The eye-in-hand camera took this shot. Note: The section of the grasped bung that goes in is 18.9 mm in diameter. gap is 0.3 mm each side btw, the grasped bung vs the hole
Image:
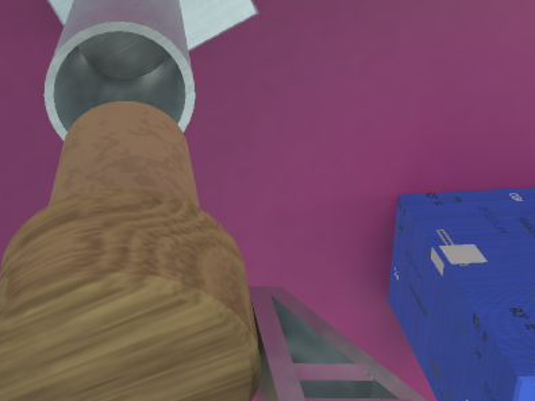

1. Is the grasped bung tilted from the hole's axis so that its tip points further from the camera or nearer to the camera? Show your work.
If it were straight, the grasped bung would be seen about 24° from end-on
It's seen about 34° from end-on
Its tail end leans 34 - 24 = 10° further from the camera, so its tip points nearer to the camera
=> Nearer
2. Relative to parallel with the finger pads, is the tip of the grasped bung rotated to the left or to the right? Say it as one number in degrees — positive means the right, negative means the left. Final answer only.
-1
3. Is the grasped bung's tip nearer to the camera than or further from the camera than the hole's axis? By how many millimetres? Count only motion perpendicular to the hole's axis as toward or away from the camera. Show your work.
Tip at (125, 156), hole at (119, 96)
Gap along the axis ≈ 13.0 mm
Pushed straight in, it lands at (127, 121)
Its miss has a component of 23.8 px further from the camera
Scale that way ≈ 6.32 px/mm
Offset = 23.8 / 6.32 = 3.8 mm
=> Further, 3.8 mm
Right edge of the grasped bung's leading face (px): (188, 160)
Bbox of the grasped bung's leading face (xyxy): [62, 101, 188, 206]
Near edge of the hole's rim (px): (123, 31)
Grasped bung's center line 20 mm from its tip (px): (123, 253)
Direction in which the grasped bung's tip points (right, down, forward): [0.02, -0.61, 0.80]
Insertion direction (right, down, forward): [0.03, -0.47, 0.88]
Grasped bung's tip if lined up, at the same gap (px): (116, 129)
